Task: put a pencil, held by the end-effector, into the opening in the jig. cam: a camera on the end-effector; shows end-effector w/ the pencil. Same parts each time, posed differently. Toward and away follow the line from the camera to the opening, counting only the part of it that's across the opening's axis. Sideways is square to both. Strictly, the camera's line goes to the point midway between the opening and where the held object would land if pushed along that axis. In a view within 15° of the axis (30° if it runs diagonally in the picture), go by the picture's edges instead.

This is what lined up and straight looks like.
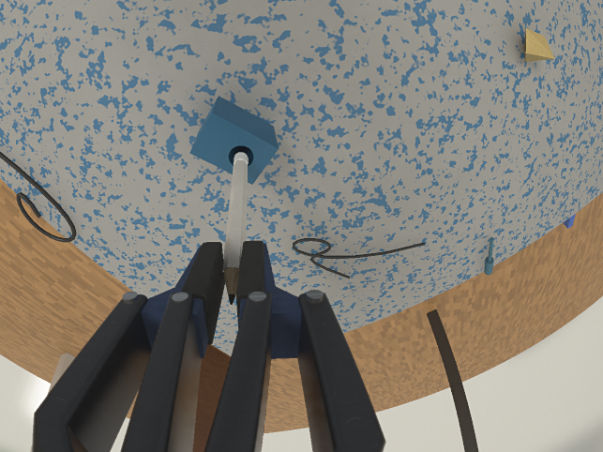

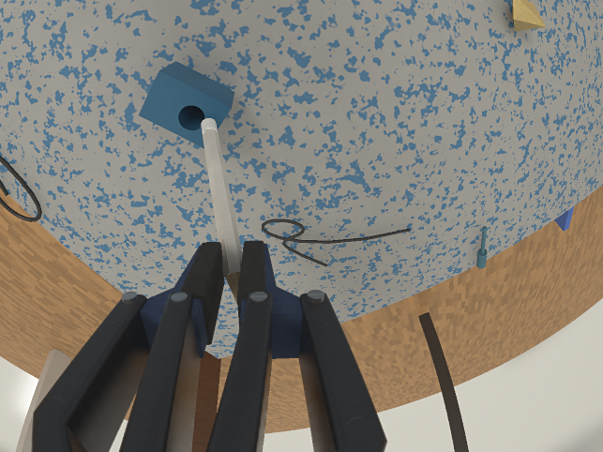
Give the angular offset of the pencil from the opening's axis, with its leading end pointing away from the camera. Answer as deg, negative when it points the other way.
-10

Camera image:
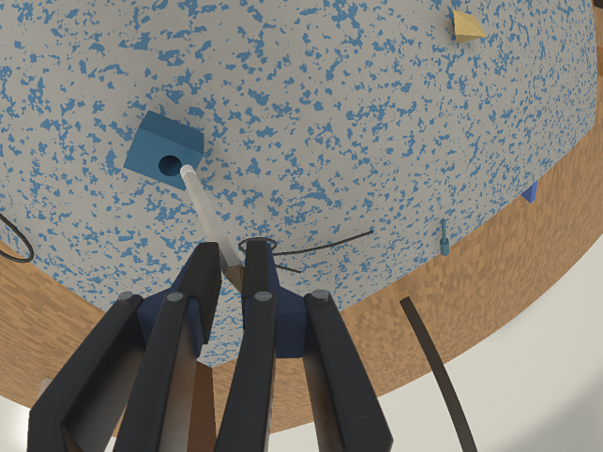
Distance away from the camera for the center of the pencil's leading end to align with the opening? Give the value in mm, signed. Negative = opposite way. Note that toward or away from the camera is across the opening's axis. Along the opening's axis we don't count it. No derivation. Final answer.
4.3
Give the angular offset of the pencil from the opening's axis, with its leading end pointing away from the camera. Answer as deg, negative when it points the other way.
6

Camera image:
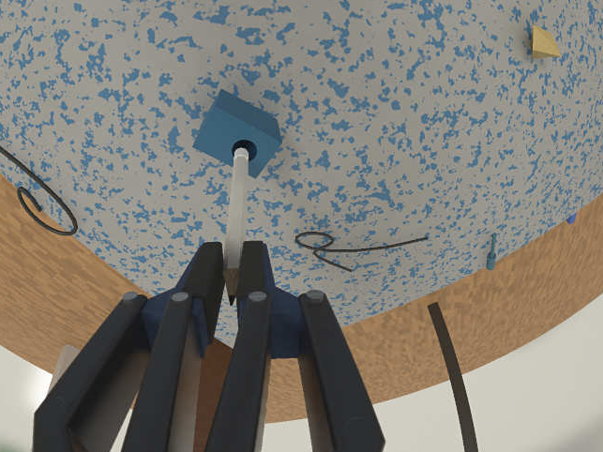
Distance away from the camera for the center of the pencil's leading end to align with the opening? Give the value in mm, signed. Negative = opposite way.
-1.5
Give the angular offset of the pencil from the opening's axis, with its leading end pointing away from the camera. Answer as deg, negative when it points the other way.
0

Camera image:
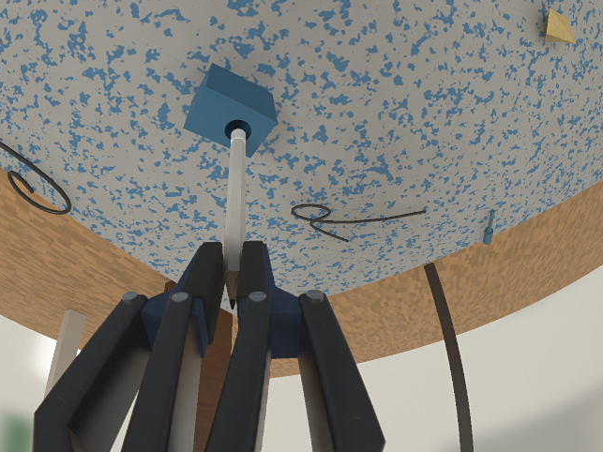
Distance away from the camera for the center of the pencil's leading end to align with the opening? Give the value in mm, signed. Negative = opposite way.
-2.2
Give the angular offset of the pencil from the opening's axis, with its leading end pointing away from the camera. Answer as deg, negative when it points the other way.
0

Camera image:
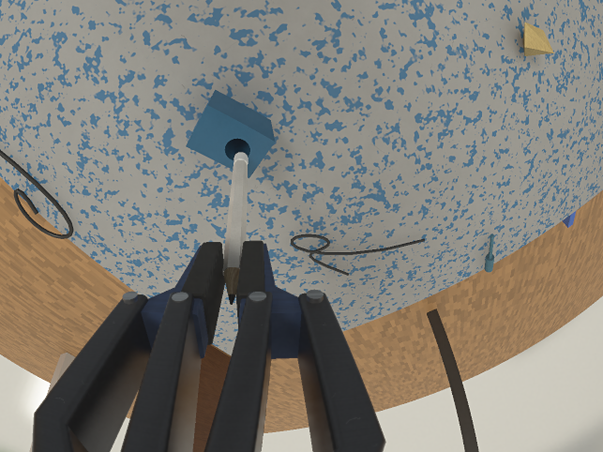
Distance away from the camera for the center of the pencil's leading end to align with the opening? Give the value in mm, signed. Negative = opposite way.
-4.7
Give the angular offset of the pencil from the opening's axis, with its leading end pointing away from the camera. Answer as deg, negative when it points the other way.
0

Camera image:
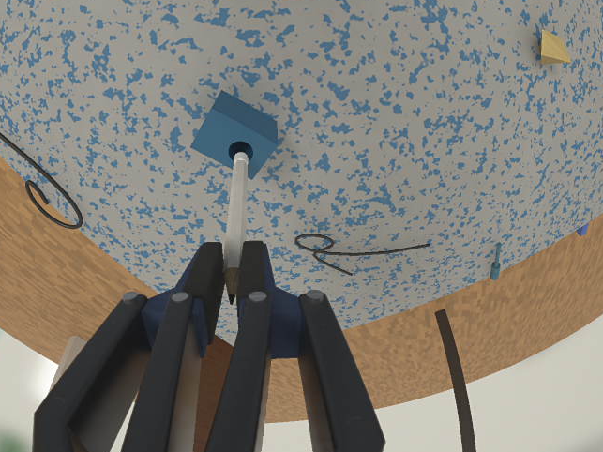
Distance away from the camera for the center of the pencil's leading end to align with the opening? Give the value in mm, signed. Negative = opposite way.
-2.5
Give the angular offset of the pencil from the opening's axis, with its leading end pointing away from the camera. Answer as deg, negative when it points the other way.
3

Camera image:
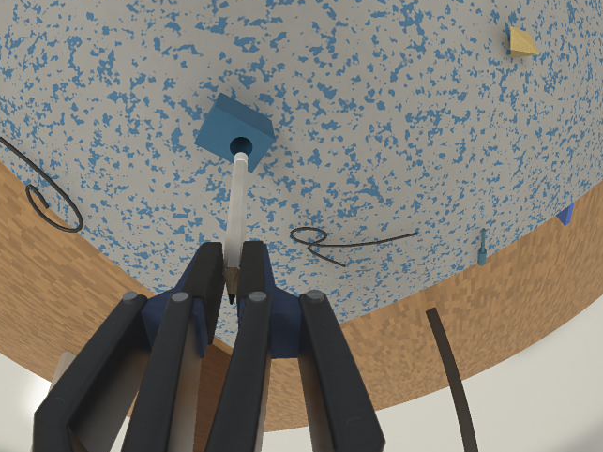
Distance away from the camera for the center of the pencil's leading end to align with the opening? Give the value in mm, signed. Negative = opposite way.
1.6
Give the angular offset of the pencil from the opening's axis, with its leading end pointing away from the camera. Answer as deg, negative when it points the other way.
0
